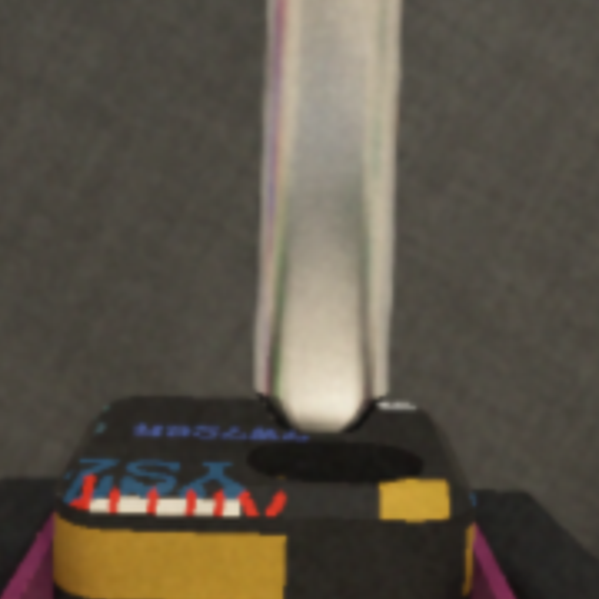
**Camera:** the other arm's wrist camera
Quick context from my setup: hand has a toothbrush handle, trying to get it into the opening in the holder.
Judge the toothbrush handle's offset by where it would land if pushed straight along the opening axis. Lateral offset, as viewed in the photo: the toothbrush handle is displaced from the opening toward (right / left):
Left
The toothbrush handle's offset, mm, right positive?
-2 mm
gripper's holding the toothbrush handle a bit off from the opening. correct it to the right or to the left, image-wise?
to the right
